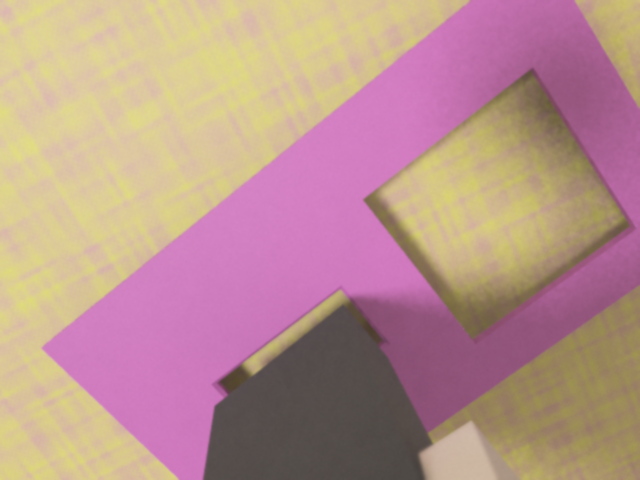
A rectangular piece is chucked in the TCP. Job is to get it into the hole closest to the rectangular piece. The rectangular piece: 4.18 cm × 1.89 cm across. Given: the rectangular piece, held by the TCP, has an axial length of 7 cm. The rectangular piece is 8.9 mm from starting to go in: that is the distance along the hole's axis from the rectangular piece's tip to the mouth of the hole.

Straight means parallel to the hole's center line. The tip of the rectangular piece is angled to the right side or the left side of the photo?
It is angled to the left side.

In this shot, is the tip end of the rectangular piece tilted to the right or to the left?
It's tilted to the left.

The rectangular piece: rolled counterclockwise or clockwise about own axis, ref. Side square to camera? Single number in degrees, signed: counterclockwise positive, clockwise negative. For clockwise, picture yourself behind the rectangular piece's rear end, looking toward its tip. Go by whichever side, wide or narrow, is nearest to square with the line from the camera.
30.8

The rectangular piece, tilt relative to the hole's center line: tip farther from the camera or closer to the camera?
Farther
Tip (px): x=301, y=381
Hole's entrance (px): x=300, y=364
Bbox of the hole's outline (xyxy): [216, 290, 385, 433]
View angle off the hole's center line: 28.0°
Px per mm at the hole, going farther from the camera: 3.3
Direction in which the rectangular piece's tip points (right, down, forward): [-0.10, -0.22, 0.97]
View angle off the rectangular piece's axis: 27.0°
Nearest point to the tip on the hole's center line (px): x=301, y=381
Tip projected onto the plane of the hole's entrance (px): x=300, y=364
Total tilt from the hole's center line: 4.0°
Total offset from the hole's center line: 0 mm
